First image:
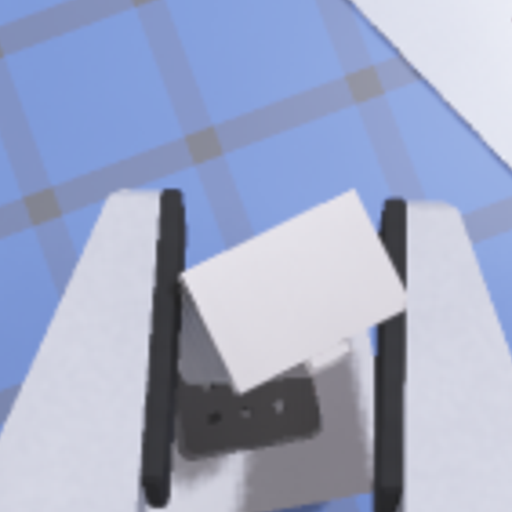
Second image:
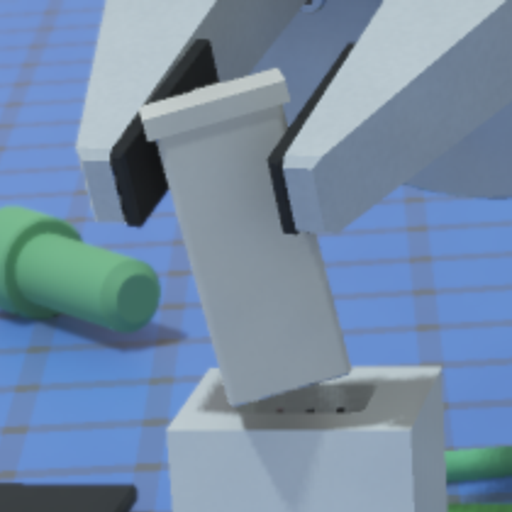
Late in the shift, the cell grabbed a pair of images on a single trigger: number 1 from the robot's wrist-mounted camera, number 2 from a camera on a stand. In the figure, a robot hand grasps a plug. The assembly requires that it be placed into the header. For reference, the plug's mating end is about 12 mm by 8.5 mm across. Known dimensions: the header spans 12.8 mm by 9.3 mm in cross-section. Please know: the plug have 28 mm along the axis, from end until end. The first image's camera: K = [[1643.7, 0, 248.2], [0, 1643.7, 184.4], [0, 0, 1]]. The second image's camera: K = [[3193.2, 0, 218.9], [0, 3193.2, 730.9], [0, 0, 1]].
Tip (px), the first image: (227, 311)
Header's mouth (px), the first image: (242, 396)
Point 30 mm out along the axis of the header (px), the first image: (231, 405)
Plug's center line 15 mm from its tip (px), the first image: (261, 300)
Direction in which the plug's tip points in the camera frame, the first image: [-0.18, 0.13, 0.97]
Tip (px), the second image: (288, 381)
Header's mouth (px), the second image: (306, 397)
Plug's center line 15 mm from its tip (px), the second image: (247, 230)
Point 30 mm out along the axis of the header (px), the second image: (288, 92)
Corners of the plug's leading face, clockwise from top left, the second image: (224, 388), (345, 355), (353, 374), (230, 408)
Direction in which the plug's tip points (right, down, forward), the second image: [0.26, 0.91, 0.33]
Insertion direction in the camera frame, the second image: [0.07, 0.92, 0.39]
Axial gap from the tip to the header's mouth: 4.0 mm
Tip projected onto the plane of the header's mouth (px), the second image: (290, 421)
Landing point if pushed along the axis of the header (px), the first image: (228, 312)
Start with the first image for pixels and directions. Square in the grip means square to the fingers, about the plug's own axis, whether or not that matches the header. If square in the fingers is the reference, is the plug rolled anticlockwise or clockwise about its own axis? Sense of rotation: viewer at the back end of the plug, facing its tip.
Anticlockwise
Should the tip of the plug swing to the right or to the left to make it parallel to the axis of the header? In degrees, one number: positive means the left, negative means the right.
-12
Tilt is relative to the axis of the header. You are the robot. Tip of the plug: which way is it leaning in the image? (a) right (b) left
b
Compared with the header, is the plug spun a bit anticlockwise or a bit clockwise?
anticlockwise
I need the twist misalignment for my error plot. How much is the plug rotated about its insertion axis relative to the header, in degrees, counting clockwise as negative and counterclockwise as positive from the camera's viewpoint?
16°
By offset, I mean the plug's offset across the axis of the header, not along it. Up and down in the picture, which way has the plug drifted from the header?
Up
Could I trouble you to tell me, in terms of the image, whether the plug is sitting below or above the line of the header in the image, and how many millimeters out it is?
Above, 7.3 mm
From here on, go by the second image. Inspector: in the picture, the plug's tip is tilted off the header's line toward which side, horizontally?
Right
